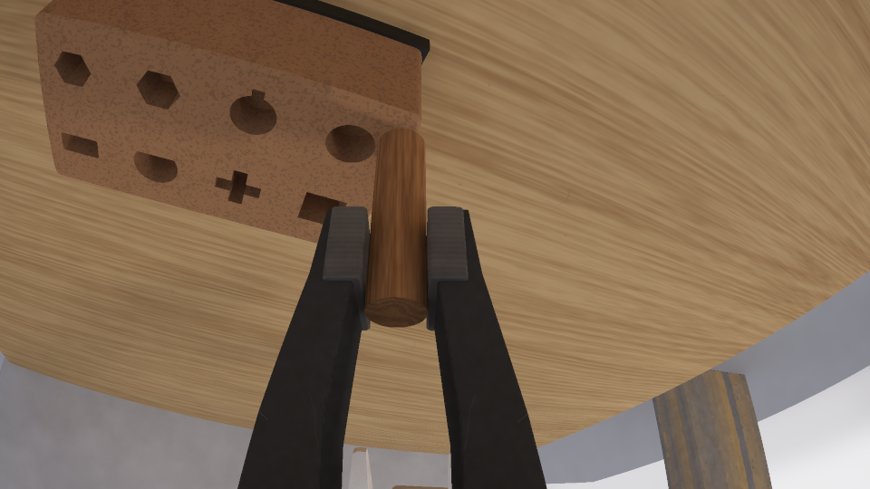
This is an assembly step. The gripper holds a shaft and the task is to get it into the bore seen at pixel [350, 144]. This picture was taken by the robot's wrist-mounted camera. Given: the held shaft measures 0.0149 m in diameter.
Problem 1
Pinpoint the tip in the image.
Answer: (401, 146)
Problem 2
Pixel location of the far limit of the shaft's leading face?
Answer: (399, 163)
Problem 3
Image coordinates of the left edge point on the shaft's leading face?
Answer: (377, 144)
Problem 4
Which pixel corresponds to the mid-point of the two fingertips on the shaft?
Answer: (398, 238)
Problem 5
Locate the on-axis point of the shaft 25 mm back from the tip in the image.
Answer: (399, 206)
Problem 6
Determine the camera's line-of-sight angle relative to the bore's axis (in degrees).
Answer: 41.6
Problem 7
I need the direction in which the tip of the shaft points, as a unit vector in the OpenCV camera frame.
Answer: [-0.02, -0.80, 0.60]
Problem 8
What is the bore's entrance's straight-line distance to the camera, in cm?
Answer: 15.1 cm
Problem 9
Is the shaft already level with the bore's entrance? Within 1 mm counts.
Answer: yes
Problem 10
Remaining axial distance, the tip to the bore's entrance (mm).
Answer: 0.1 mm
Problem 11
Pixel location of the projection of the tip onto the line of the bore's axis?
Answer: (350, 144)
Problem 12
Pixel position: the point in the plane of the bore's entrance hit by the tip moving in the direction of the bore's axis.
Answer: (401, 146)
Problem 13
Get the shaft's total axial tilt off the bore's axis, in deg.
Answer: 0.0
